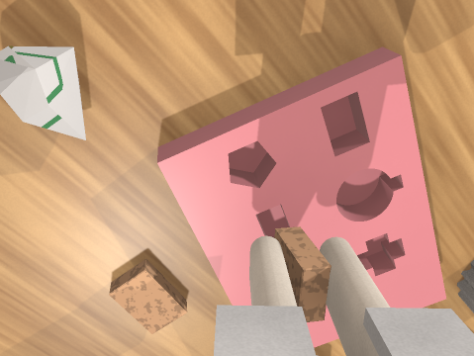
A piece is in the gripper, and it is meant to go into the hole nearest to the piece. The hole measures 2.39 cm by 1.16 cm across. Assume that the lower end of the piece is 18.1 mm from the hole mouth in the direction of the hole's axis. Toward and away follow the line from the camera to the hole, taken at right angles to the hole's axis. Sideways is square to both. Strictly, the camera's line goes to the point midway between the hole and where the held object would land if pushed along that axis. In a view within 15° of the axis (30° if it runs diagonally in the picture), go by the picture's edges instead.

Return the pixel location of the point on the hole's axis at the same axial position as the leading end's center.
[285, 253]

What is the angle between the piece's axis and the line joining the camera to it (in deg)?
33°

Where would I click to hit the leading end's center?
[285, 252]

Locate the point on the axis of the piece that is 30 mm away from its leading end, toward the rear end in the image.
[311, 291]

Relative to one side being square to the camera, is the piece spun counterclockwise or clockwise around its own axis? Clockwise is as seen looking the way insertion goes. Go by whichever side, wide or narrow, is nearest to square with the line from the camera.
clockwise

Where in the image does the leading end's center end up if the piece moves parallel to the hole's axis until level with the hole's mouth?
[276, 230]

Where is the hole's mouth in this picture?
[277, 231]

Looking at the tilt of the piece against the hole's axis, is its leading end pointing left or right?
left

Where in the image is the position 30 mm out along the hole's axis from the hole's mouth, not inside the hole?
[292, 269]

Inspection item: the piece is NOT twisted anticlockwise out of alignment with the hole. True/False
True

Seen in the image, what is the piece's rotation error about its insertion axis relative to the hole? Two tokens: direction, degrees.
clockwise 23

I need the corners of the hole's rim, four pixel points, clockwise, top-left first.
[255, 214], [281, 204], [298, 247], [273, 257]

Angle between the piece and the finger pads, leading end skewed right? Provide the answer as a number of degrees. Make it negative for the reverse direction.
-12

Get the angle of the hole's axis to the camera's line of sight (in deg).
32°

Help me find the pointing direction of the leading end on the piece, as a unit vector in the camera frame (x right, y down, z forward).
[-0.19, -0.48, 0.86]
